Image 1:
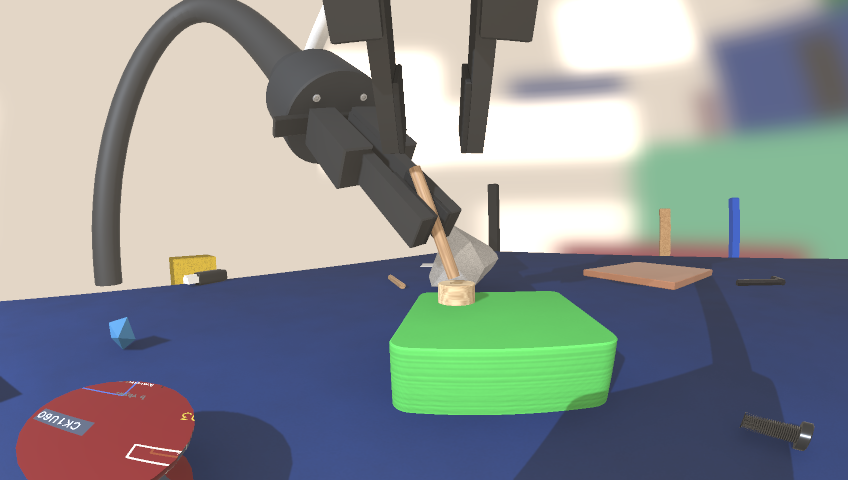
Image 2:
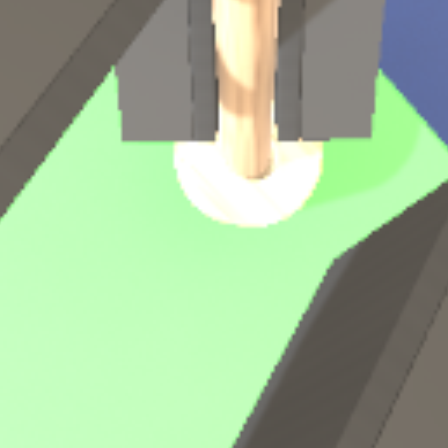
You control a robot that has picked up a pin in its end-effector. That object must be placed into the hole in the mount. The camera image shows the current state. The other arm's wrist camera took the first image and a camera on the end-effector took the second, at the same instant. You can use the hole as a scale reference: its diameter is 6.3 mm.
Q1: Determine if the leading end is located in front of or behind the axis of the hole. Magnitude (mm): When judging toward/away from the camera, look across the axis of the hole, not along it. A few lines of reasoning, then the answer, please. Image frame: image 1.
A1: Leading end at x=454, y=277, hole at x=456, y=282
Gap along the axis ≈ 2.8 mm
Pushed straight in, it lands at x=454, y=283
Its miss has a component of 0.5 px toward the viewer
Scale that way ≈ 0.39 px/mm
Offset = 0.5 / 0.39 = 1.3 mm
Final answer: In front, 1.3 mm

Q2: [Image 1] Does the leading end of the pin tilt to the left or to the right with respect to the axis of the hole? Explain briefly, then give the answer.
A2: Leading end at x=454, y=277
50 mm back along its center line: x=417, y=176
If it were straight, that would be at x=452, y=168
The difference has a component of 35.5 px to the left
At about 2.16 px/mm, that's 35.5 / 2.16 = 16.4 mm
Its back end leans asin(16.4 / 50) = 19° that way, so its leading end points to the right
Final answer: Right

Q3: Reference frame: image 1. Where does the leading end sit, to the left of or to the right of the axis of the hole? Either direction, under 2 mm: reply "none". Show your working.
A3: Leading end at x=454, y=277, hole at x=456, y=282
Gap along the axis ≈ 2.8 mm
Pushed straight in, it lands at x=454, y=283
Its miss has a component of 2.5 px to the left
Scale that way ≈ 2.17 px/mm
Offset = 2.5 / 2.17 = 1.2 mm
Final answer: none

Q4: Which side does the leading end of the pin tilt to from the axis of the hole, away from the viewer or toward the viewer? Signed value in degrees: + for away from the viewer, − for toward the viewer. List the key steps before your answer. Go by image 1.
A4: If it were straight, the pin would be seen about 81° from end-on
It's seen about 85° from end-on
Its back end leans 85 - 81 = 4° away from the viewer, so its leading end points toward the viewer
Final answer: -4

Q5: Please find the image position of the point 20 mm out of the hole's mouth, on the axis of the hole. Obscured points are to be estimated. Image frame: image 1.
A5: x=456, y=239

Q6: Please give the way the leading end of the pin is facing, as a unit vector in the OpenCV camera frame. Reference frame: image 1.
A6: [0.34, 0.94, -0.05]

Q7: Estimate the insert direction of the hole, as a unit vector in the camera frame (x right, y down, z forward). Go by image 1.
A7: [0.02, 1.00, 0.04]

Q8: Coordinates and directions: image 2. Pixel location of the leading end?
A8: x=246, y=154

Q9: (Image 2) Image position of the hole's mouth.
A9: x=255, y=154

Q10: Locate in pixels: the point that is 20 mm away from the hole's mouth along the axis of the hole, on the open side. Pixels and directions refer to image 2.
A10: x=293, y=150

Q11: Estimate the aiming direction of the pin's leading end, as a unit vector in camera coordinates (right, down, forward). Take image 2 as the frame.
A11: [0.03, 0.03, 1.00]

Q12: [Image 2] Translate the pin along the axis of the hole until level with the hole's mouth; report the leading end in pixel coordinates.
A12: x=242, y=155
